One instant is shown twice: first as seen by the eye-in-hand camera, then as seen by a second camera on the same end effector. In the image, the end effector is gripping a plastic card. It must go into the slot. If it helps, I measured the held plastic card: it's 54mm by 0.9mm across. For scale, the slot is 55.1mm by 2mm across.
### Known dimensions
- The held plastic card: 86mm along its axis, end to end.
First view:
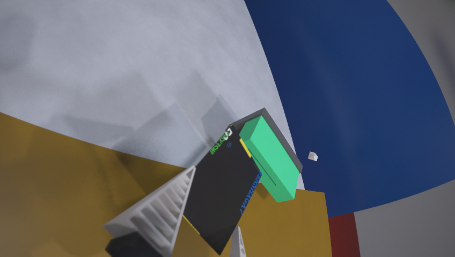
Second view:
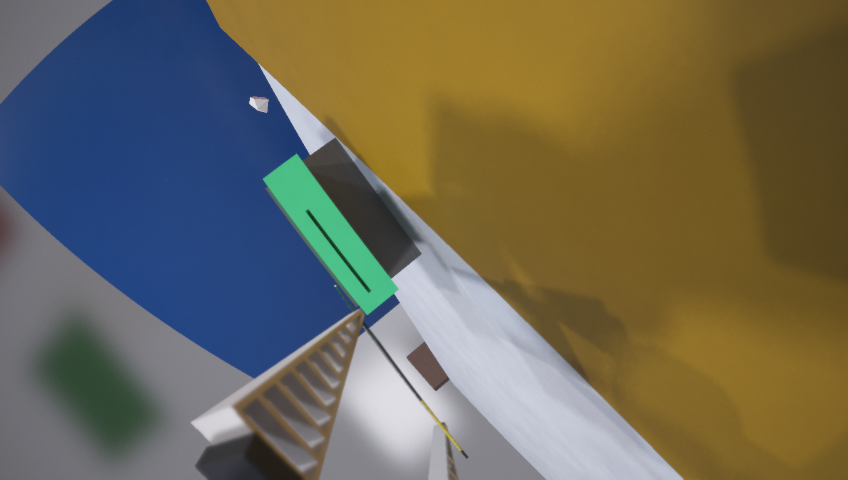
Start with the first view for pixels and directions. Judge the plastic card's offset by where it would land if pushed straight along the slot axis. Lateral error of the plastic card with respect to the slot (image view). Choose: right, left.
Left

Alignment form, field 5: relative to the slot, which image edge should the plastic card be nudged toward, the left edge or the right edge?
Right edge

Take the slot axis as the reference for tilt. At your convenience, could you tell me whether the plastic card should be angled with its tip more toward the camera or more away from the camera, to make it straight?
Toward

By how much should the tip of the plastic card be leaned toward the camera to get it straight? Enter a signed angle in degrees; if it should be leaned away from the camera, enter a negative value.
3°

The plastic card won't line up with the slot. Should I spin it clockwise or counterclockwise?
Spin it 4° counterclockwise.

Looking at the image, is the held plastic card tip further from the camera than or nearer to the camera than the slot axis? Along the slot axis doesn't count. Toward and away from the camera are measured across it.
Nearer

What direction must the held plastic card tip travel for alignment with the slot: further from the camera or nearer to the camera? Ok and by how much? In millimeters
34.2 mm further

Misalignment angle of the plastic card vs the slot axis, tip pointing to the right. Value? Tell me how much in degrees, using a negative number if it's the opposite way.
+4

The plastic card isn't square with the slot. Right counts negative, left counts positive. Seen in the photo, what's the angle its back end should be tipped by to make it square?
-4°

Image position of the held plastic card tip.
[248, 150]

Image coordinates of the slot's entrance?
[262, 168]

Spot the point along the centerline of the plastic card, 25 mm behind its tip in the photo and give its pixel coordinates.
[236, 168]

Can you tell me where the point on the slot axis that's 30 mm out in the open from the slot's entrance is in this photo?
[254, 190]

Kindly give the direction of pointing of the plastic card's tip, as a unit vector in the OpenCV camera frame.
[0.42, -0.49, 0.77]

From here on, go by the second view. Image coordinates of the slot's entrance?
[338, 251]

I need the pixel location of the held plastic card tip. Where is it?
[365, 329]

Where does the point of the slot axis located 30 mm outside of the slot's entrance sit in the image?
[343, 253]

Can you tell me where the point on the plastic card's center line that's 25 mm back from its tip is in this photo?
[377, 344]

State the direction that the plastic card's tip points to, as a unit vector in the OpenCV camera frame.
[-0.35, -0.08, 0.93]

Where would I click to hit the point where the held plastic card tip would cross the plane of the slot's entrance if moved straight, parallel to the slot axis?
[360, 320]

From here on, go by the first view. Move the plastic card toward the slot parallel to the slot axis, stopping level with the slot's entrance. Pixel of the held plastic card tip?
[254, 137]

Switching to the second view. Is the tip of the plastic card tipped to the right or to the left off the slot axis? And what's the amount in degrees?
4° left

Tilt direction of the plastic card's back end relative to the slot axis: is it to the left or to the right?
Right

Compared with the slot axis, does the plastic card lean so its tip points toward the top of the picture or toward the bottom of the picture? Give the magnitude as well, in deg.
4° up
